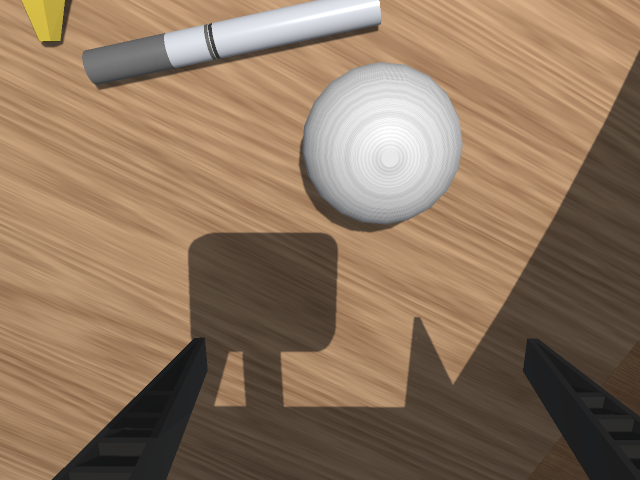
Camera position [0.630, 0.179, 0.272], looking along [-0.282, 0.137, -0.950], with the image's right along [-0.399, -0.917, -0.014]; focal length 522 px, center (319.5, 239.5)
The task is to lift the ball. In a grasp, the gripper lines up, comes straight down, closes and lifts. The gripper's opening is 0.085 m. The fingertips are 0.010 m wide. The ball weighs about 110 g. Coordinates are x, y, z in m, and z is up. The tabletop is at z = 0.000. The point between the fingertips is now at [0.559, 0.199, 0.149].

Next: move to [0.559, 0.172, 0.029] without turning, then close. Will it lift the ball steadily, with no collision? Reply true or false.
false

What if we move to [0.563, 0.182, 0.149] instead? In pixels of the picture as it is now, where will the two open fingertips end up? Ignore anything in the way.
[253, 320] and [580, 320]

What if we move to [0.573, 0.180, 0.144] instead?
[249, 275] and [572, 275]

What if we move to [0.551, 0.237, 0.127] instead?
[126, 378] and [389, 379]

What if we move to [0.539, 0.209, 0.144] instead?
[211, 411] and [504, 412]

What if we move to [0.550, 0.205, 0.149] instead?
[200, 390] and [511, 391]
